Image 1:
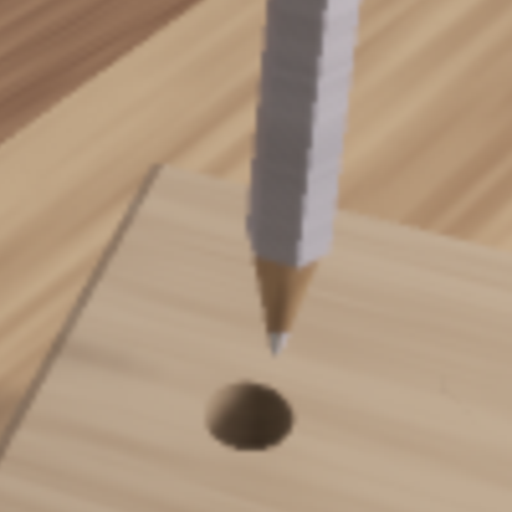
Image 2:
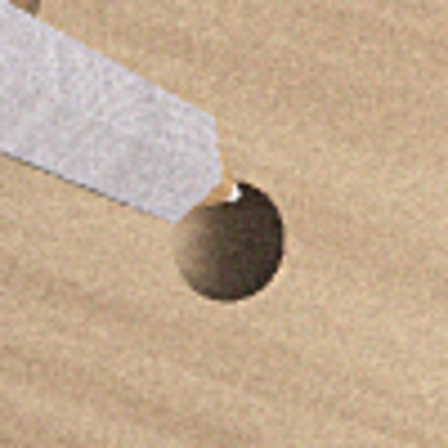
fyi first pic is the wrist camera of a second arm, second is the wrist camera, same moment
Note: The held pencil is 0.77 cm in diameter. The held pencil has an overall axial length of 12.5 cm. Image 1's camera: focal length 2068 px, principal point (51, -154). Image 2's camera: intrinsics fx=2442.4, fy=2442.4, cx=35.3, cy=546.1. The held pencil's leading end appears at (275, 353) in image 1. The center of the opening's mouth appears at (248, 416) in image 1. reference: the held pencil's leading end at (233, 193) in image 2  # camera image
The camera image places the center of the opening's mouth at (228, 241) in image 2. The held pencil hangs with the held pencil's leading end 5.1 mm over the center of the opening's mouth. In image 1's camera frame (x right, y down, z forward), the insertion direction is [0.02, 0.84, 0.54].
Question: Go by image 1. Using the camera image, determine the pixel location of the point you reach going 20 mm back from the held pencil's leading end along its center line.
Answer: (294, 175)

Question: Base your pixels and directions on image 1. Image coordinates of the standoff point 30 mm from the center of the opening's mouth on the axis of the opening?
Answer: (258, 165)

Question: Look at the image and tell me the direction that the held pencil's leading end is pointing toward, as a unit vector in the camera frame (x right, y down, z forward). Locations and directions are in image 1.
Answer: [-0.03, 0.88, 0.47]

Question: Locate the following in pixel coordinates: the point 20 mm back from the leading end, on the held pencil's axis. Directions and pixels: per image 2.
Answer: (125, 141)

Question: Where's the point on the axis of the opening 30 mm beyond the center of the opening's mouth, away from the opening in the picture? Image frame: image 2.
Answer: (35, 215)

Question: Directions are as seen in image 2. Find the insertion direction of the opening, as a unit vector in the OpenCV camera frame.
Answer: [0.43, -0.06, 0.90]

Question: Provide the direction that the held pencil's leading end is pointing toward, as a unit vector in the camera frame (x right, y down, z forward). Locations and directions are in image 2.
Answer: [0.39, 0.02, 0.92]

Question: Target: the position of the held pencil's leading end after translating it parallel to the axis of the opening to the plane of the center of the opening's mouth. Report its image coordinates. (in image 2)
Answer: (261, 198)

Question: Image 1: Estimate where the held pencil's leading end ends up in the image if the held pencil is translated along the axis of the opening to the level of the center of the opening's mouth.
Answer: (273, 393)

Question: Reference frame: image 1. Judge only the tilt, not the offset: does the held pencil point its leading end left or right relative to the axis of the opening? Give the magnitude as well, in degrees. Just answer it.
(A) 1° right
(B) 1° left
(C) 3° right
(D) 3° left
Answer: D

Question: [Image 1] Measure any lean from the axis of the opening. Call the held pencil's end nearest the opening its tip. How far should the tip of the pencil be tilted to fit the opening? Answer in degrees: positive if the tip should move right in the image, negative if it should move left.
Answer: +3°

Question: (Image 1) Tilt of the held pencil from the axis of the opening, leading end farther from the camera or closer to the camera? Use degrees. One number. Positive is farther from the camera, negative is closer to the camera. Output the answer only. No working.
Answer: -5

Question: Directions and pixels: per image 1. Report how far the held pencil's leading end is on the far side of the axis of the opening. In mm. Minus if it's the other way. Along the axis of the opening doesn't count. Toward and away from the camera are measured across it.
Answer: 3.0

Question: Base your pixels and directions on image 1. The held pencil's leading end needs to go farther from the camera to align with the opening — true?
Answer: no

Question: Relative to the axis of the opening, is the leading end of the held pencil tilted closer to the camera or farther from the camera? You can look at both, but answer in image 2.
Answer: farther

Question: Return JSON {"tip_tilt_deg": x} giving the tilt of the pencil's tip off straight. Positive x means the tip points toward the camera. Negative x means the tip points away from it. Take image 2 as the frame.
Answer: {"tip_tilt_deg": -2}
